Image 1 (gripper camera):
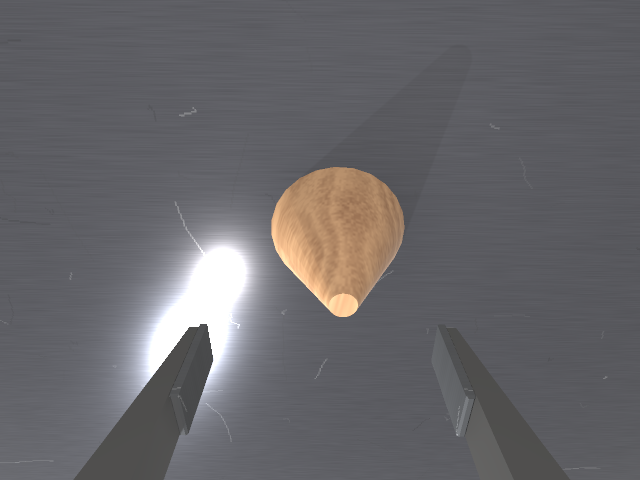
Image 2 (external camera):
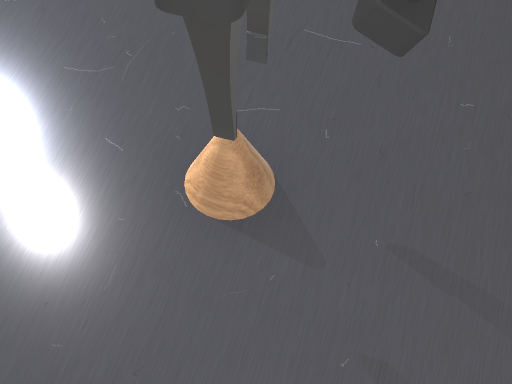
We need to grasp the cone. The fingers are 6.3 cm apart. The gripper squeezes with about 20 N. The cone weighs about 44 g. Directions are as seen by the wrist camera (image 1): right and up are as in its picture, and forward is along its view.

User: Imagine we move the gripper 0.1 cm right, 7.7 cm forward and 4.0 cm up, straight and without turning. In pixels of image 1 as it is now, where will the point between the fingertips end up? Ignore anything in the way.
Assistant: (322, 216)

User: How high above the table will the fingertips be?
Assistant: -0.3 cm

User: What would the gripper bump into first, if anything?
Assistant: The cone

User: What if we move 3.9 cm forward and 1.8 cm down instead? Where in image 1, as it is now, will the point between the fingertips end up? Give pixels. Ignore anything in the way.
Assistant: (321, 363)

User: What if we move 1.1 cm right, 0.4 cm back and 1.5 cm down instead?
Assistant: (364, 400)
